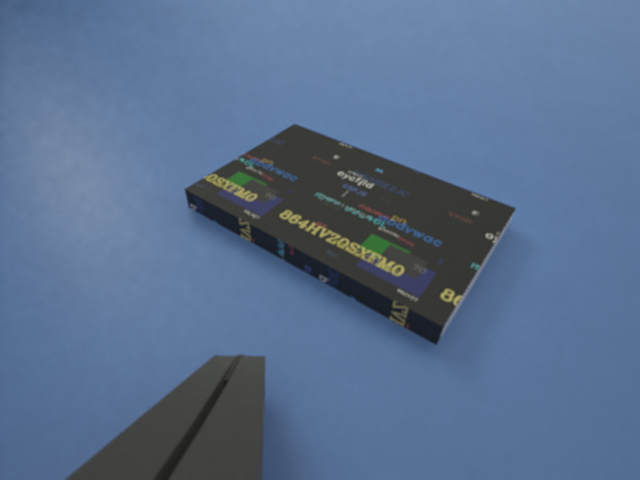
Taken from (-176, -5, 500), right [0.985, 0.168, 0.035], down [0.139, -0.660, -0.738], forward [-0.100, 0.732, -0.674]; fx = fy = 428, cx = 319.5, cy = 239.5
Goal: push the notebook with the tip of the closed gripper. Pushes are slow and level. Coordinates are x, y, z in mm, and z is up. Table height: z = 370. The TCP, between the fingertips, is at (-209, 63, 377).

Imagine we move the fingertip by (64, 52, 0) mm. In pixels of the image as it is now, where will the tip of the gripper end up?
(438, 280)

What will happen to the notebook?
It slides, and turns counterclockwise by about 20° (seen from above).

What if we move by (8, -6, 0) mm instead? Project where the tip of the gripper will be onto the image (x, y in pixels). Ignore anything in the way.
(260, 391)
